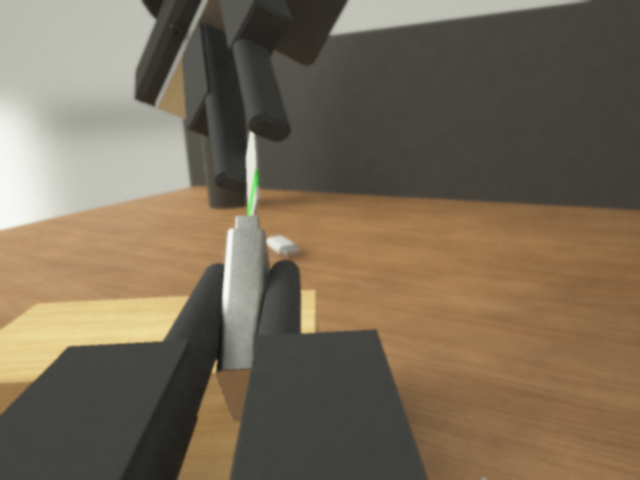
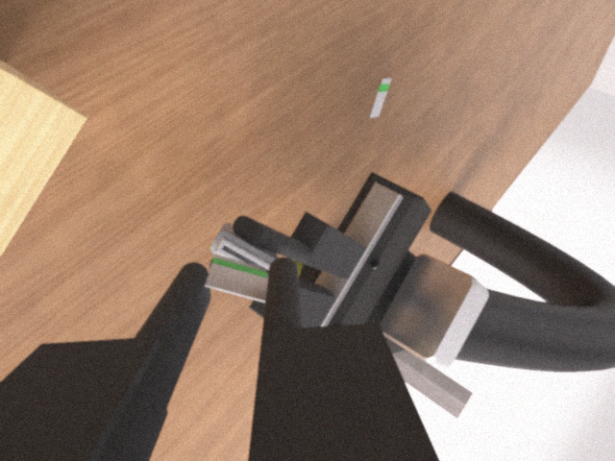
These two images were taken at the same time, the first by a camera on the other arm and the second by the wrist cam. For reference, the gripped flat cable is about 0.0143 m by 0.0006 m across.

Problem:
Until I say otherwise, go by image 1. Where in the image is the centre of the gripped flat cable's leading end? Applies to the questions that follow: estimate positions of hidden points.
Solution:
(253, 220)
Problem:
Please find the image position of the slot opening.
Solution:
(252, 242)
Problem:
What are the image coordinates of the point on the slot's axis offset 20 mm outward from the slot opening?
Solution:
(255, 181)
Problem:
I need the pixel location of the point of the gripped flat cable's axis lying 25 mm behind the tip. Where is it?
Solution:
(250, 150)
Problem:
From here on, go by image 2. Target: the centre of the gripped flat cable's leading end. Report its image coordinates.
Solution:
(240, 262)
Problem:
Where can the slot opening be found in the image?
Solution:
(246, 260)
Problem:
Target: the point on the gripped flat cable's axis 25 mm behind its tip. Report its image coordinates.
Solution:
(238, 288)
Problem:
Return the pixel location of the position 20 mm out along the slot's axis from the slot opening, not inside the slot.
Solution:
(246, 272)
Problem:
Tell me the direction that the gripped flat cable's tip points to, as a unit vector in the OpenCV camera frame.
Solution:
[-0.12, -0.16, 0.98]
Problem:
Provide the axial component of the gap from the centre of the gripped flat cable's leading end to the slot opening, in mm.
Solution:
9 mm
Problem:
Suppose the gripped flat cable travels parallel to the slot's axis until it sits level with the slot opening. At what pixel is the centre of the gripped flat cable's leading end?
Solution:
(240, 257)
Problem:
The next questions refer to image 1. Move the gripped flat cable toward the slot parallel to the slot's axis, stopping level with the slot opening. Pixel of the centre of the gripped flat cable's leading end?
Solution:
(252, 248)
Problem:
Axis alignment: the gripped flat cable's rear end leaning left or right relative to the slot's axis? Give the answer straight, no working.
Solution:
left
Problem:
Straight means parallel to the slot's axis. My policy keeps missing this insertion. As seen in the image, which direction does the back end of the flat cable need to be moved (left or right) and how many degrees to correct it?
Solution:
Right, 3.7 degrees
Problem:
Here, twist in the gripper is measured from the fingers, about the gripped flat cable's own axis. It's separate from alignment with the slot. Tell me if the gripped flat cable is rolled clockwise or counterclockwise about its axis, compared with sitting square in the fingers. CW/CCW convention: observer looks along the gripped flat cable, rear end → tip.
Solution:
clockwise
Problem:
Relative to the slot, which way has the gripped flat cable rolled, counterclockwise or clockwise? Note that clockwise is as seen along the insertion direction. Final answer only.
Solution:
counterclockwise
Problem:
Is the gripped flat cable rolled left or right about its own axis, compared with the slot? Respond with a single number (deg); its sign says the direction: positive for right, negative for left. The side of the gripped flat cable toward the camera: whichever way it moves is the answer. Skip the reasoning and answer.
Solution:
13.5
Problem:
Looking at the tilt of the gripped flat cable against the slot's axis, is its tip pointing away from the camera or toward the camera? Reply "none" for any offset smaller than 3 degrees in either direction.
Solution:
none
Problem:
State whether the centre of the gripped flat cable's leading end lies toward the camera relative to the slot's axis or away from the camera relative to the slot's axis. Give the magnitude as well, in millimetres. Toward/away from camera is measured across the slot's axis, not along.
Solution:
away, 2 mm
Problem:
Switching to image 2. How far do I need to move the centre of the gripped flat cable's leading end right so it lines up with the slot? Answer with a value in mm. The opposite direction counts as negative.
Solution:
2
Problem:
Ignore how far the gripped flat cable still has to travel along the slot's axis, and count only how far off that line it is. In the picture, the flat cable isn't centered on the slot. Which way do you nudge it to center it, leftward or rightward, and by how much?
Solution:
Rightward, 2 mm
